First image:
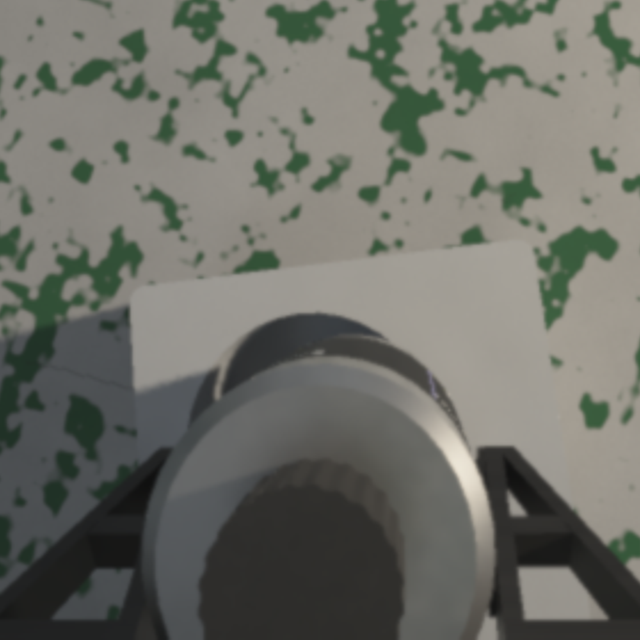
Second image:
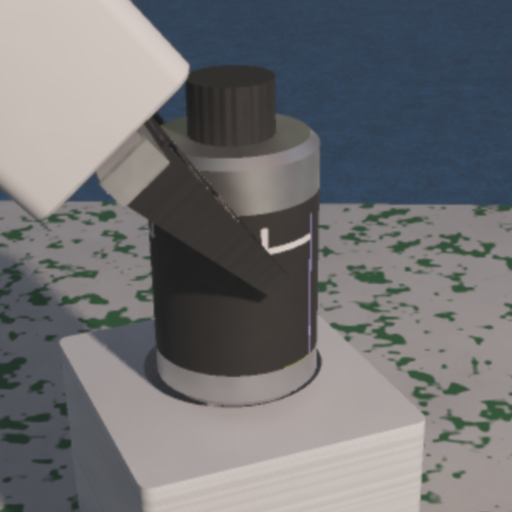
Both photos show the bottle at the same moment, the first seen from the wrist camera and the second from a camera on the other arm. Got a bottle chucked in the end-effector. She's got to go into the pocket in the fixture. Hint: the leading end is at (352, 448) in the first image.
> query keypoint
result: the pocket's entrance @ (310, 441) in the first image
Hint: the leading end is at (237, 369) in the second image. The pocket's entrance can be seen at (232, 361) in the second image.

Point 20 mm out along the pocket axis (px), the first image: (295, 468)
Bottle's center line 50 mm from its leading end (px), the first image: (322, 534)
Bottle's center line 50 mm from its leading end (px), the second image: (232, 164)
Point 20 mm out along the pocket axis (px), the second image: (229, 286)
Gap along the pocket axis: 1.8 mm
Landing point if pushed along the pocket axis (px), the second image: (237, 376)
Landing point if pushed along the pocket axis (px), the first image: (352, 446)

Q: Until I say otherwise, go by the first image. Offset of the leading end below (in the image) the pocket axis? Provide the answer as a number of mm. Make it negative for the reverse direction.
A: 0.7

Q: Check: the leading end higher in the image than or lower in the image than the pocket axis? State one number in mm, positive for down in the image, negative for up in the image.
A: 0.7
